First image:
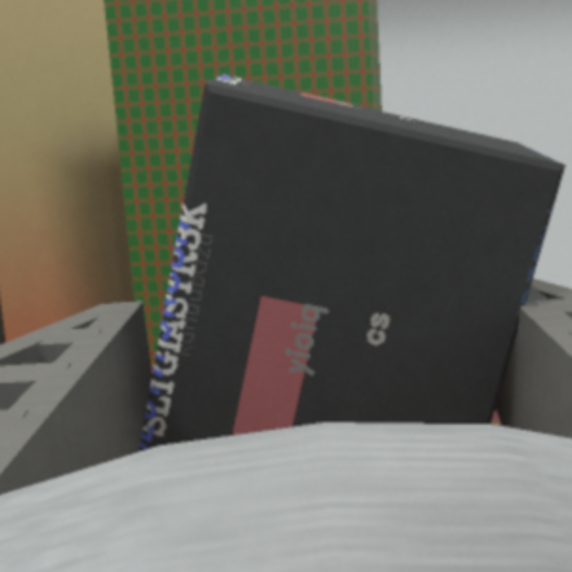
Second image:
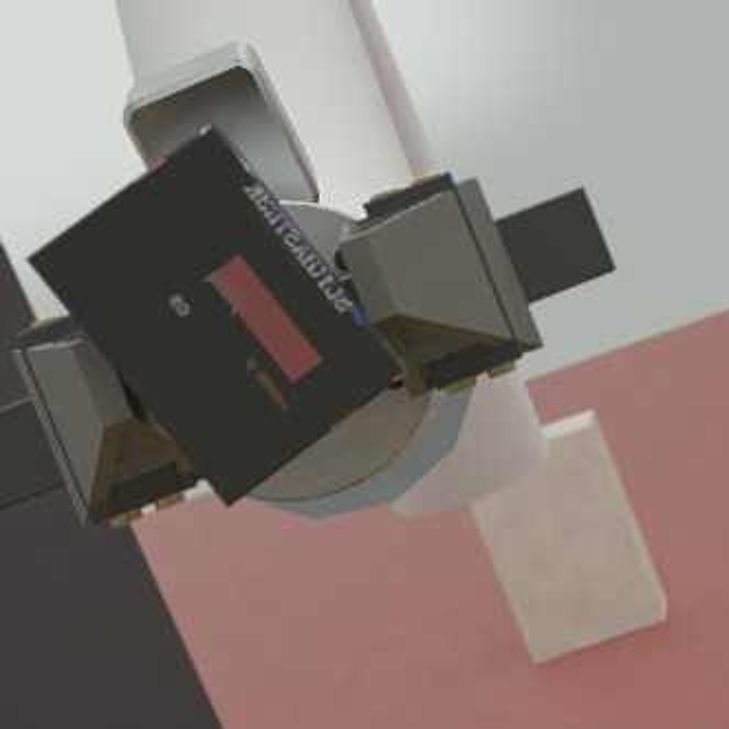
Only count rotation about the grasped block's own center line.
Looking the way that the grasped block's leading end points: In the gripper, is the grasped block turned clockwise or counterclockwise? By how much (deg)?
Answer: clockwise, 16°
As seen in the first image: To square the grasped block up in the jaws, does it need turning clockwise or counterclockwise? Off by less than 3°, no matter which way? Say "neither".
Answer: counterclockwise
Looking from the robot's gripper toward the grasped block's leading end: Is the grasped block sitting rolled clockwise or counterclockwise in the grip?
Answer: clockwise
